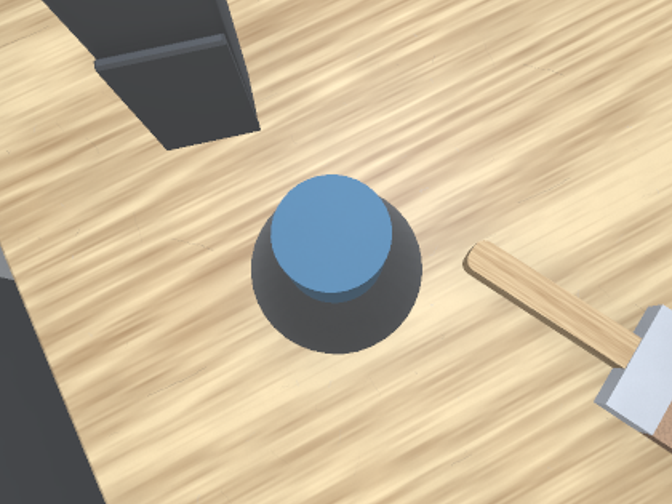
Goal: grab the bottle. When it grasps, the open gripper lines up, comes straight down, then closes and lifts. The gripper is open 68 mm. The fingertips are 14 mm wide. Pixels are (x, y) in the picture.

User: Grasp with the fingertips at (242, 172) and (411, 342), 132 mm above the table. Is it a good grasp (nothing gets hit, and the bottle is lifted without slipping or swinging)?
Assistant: Yes
